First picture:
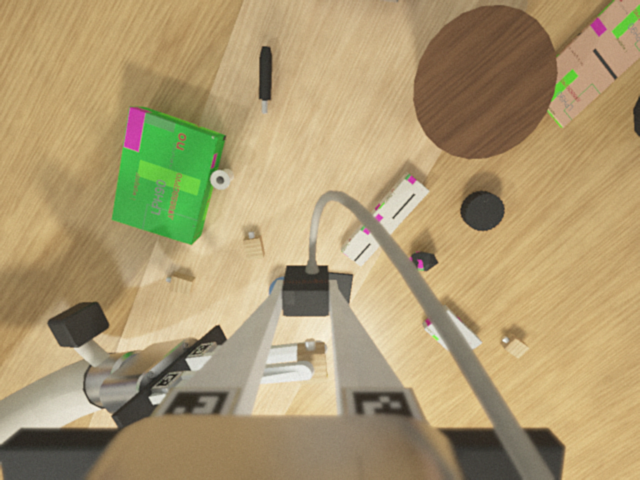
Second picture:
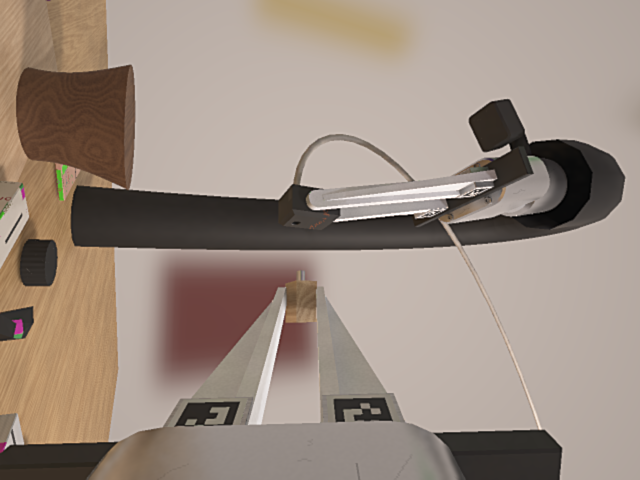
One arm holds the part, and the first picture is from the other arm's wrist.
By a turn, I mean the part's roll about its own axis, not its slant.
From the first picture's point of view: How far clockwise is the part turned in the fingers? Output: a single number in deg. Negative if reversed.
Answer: -24
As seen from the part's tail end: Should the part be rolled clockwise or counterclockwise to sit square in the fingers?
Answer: Counterclockwise
